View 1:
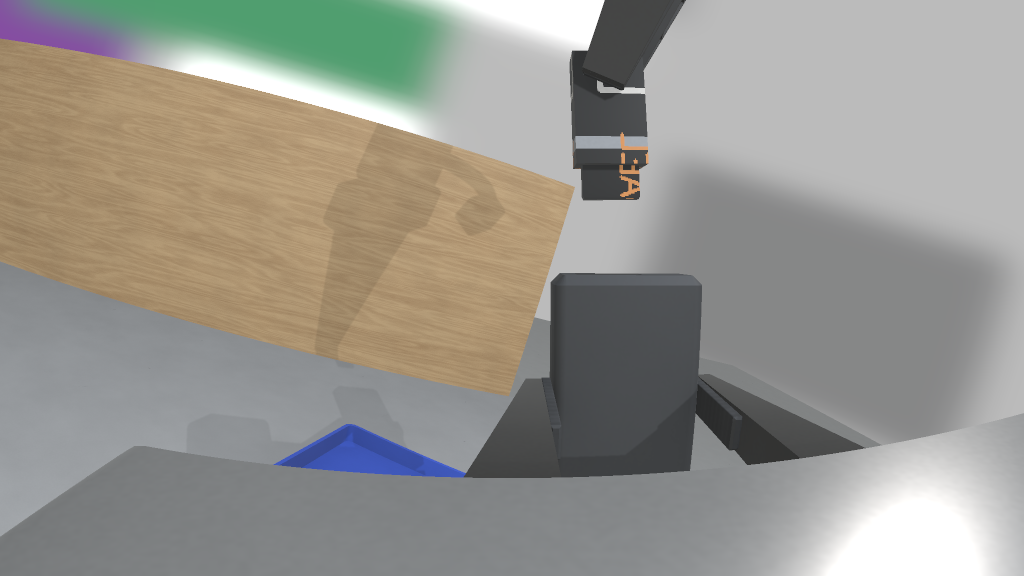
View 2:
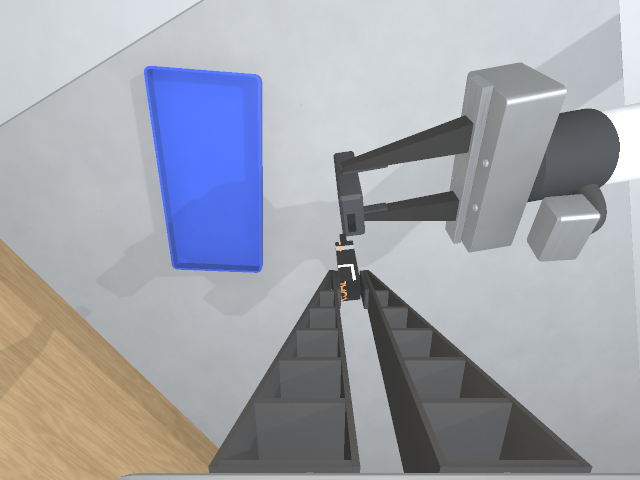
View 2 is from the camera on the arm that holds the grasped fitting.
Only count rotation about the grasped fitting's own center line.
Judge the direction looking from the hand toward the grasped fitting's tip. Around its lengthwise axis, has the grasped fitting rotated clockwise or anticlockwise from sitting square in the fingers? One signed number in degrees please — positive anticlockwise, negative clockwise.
+6
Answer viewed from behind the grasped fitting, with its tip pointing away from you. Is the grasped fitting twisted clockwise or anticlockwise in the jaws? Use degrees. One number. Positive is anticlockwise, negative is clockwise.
+6
